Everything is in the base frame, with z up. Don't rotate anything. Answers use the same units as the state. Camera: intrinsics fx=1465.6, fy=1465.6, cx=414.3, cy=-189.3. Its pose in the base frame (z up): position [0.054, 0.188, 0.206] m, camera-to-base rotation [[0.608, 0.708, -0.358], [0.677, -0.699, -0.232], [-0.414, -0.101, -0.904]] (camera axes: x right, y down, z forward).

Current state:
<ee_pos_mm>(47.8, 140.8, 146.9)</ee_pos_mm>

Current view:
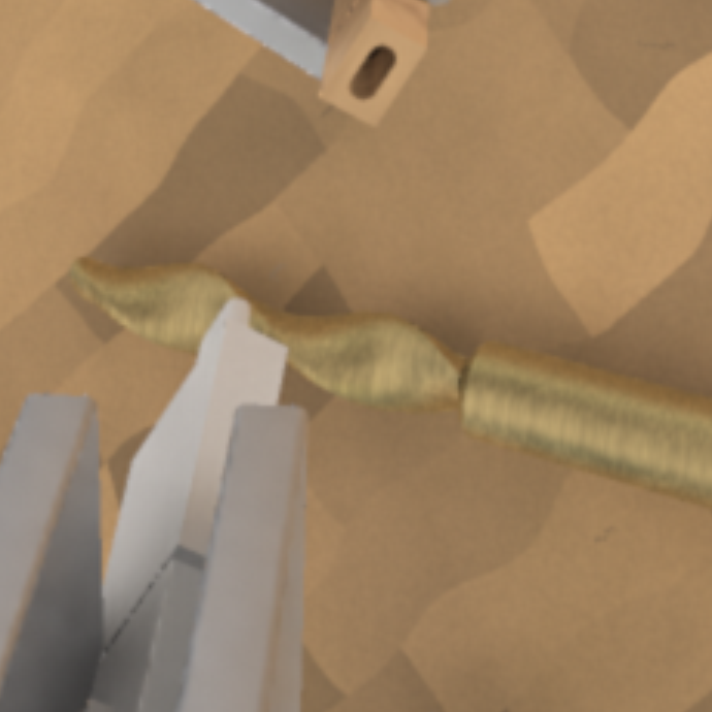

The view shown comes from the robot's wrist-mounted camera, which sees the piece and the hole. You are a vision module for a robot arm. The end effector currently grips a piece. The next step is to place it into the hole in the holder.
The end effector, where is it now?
(47.8, 140.8, 146.9)
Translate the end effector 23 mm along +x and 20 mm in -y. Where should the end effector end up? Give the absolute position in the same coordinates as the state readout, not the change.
(70.8, 120.8, 146.9)
